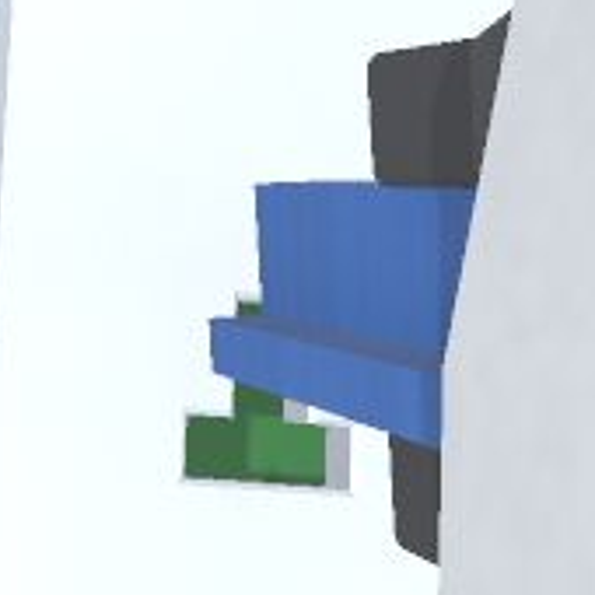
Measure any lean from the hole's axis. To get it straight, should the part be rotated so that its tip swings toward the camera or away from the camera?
Toward the camera
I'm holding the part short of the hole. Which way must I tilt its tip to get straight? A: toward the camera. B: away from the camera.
A
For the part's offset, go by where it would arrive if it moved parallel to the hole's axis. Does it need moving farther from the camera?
Yes.
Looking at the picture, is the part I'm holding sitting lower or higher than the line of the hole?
higher
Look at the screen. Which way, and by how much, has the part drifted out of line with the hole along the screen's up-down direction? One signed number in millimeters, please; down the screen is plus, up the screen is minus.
-9 mm
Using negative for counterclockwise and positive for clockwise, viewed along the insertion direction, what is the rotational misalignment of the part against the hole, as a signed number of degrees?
-8.3°
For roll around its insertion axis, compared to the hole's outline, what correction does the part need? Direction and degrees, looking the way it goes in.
Clockwise 8.3°
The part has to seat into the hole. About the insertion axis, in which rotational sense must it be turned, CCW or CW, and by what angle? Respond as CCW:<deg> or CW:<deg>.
CW:8.3
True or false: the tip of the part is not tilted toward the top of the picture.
False
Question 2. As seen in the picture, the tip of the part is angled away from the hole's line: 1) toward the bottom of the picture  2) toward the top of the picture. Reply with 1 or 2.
2
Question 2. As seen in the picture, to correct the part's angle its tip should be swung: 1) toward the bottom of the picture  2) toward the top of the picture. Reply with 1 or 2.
1
